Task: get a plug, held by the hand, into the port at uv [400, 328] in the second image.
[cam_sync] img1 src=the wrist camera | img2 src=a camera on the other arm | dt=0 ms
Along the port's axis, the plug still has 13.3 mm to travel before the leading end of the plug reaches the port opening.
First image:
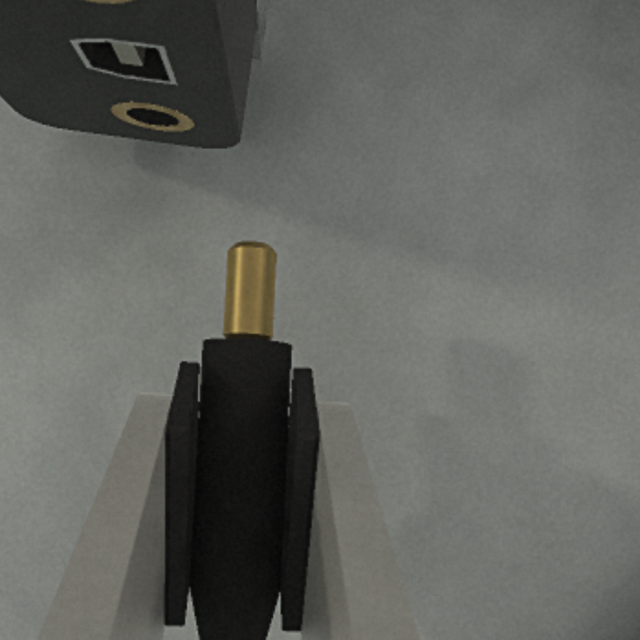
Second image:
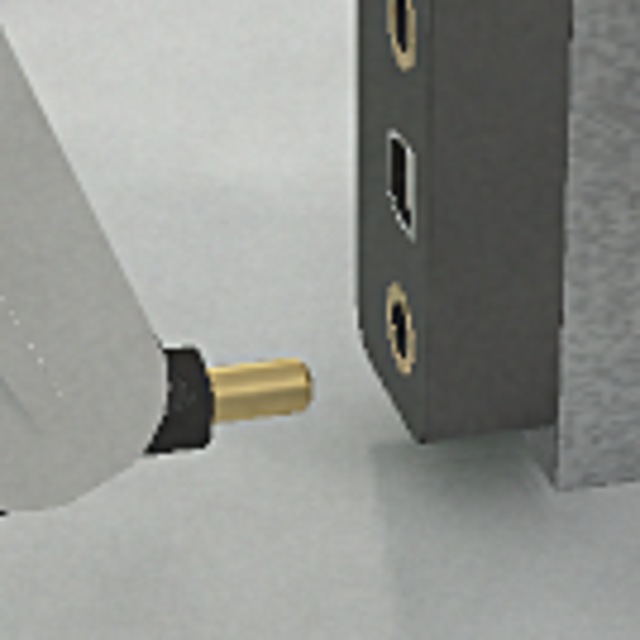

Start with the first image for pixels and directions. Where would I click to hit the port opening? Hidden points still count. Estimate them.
[152, 117]

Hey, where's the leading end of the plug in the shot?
[252, 245]

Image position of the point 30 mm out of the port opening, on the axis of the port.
[116, 377]

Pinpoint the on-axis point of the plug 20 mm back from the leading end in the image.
[243, 425]

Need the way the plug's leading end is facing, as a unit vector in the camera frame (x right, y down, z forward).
[0.05, -1.00, 0.05]

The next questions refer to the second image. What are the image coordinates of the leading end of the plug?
[306, 384]

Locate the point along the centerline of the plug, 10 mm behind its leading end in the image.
[207, 396]

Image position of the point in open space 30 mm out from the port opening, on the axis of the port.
[112, 365]

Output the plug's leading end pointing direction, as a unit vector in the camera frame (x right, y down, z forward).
[0.92, -0.10, 0.38]

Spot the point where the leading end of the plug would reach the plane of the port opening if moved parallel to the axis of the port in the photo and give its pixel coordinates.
[437, 366]

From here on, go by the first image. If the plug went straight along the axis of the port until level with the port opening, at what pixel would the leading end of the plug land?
[269, 125]

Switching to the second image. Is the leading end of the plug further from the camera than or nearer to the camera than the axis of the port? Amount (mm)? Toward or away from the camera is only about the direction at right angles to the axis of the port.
13 mm nearer

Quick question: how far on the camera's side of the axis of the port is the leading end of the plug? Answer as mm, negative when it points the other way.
+13

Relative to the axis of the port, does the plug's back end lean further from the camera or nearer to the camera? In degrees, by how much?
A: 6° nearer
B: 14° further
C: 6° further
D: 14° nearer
A

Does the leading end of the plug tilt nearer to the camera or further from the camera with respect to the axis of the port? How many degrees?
6° further

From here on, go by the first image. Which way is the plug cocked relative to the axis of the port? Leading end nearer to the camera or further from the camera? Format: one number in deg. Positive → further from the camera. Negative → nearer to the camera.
+4

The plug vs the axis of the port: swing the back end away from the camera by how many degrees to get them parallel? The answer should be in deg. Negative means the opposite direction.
+4

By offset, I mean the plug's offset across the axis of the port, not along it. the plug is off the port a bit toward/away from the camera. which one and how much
toward, 4 mm

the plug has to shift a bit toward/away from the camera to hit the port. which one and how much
away, 4 mm
